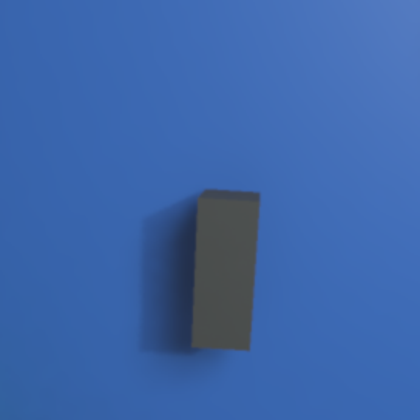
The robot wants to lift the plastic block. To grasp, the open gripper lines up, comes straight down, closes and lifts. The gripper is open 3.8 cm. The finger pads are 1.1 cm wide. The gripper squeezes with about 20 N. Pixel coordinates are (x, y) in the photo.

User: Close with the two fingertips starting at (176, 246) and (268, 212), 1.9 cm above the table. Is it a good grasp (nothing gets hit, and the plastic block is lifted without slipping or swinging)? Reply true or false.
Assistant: true
